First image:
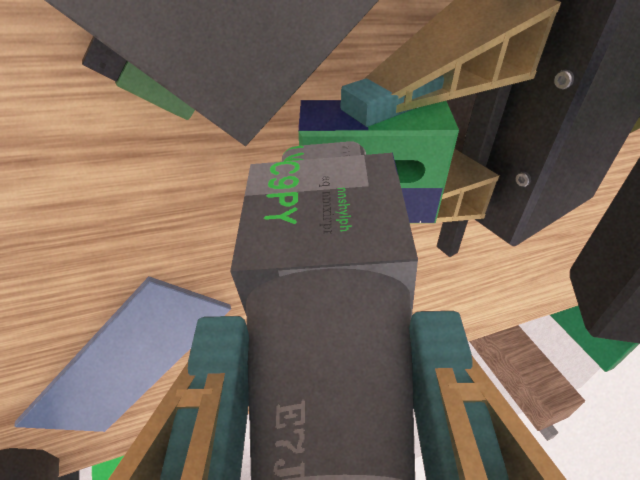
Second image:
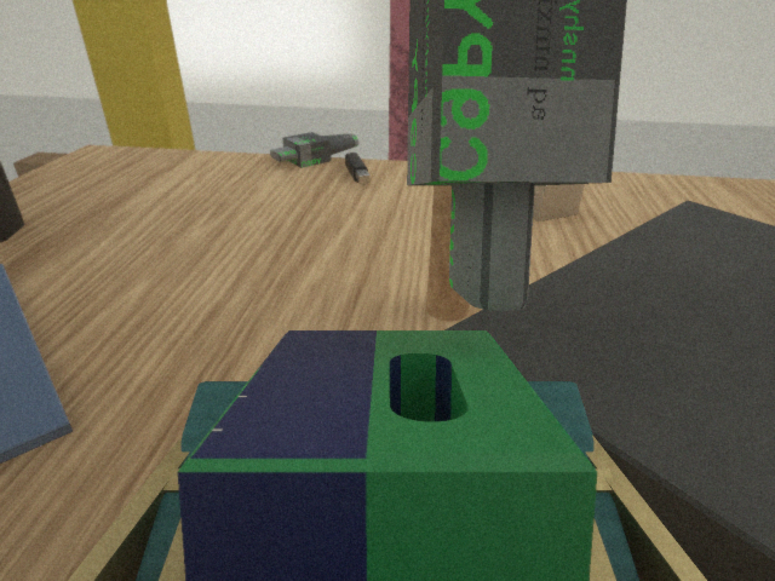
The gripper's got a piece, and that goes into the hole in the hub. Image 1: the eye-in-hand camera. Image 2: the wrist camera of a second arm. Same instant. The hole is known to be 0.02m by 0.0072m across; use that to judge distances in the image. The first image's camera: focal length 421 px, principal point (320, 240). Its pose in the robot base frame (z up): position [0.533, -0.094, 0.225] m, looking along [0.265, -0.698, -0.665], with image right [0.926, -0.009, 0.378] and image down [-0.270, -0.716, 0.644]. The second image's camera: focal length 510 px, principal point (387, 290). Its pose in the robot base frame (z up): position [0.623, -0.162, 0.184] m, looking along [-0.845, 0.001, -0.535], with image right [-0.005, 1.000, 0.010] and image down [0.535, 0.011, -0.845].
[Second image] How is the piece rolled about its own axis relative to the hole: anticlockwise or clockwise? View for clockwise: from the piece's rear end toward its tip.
Anticlockwise
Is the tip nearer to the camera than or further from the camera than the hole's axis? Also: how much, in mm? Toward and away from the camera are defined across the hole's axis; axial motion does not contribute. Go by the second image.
Further, 17.3 mm
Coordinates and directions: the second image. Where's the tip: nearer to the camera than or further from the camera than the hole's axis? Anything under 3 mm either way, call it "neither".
Further
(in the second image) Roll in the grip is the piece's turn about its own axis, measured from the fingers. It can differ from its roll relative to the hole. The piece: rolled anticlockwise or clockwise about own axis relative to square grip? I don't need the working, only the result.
Anticlockwise
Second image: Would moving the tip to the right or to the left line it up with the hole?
Left
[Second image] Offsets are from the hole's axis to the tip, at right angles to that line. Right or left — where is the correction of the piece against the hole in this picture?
Left
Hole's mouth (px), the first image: (386, 171)
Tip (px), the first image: (323, 155)
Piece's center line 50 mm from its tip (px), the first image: (328, 342)
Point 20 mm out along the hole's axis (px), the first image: (395, 224)
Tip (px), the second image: (484, 295)
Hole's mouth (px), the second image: (423, 381)
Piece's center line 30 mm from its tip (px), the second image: (494, 54)
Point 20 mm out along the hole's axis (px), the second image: (426, 185)
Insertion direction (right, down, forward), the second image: [0.00, 0.99, 0.17]
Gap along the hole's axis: 6.1 mm
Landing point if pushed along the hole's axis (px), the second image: (482, 339)
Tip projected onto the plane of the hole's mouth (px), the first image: (323, 141)
